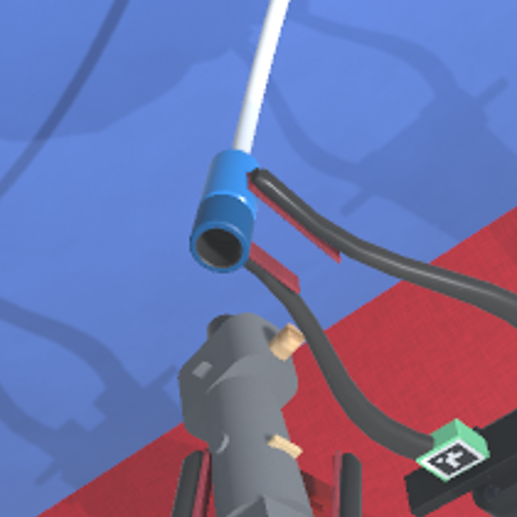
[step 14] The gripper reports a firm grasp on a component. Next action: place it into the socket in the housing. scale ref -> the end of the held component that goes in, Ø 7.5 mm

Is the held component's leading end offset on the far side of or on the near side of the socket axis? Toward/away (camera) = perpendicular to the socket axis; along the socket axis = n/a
far side
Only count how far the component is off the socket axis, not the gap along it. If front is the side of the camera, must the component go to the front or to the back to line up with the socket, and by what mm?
To the front, 6.6 mm.
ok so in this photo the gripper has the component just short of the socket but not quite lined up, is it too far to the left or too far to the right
too far to the right
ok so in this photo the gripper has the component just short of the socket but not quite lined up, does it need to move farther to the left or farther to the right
farther to the left
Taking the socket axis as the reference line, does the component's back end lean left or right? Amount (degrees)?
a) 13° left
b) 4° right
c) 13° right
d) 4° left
c
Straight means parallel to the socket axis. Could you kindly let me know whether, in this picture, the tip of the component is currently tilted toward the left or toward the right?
The tip is tilted toward the left.
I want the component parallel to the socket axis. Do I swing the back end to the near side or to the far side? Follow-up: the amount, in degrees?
far side, 4°
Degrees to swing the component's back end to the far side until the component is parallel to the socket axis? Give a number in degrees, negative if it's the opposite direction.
+4
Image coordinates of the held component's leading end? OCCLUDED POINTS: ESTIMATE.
(225, 329)
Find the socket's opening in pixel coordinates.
(219, 248)
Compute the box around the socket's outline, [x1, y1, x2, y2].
[197, 229, 240, 267]
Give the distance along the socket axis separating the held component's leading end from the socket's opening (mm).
16.1 mm
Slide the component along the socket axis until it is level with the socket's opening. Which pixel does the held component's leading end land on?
(235, 280)
